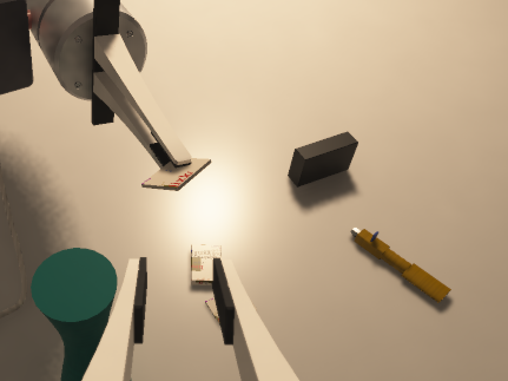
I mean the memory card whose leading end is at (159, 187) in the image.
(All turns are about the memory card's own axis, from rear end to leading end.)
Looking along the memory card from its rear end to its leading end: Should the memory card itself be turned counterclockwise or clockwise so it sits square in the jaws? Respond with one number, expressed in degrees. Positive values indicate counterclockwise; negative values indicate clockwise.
25
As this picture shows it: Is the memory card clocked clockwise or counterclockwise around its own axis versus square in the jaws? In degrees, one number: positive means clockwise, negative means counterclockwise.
-25
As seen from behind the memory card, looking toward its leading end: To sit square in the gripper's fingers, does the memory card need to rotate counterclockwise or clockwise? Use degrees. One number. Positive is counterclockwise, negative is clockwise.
25
